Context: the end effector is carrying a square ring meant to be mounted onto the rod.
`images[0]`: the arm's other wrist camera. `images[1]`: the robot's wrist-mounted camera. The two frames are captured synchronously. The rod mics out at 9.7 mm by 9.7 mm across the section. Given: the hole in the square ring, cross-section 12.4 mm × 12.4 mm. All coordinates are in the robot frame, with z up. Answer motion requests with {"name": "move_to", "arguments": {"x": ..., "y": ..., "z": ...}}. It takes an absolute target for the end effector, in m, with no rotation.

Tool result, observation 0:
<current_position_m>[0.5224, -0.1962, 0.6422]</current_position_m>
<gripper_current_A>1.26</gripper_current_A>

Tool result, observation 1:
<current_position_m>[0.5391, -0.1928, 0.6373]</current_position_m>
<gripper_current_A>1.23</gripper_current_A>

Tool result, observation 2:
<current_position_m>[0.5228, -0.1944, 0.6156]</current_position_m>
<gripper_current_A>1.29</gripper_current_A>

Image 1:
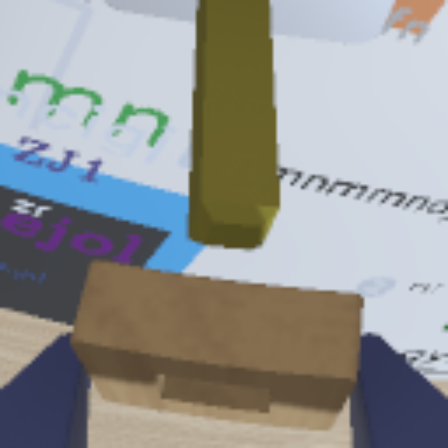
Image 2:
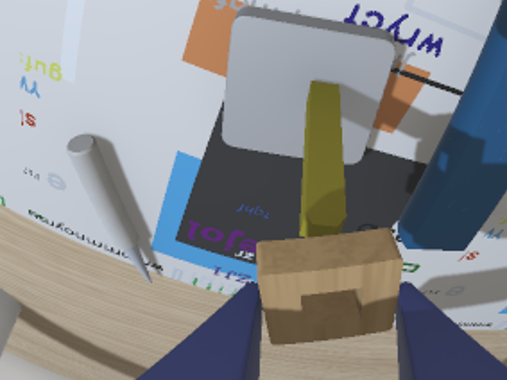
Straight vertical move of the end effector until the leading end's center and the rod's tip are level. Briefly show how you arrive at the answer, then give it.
Now at [0.5228, -0.1944, 0.6156]
Move by [0.0000, 0.0000, -0.0121]
x: 0.5228 + 0.0000 = 0.5228
y: -0.1944 + 0.0000 = -0.1944
z: 0.6156 - 0.0121 = 0.6035
Answer: {"name": "move_to", "arguments": {"x": 0.5228, "y": -0.1944, "z": 0.6035}}

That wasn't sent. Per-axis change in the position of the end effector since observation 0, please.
[0.0004, 0.0018, -0.0266]

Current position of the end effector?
[0.5228, -0.1944, 0.6156]
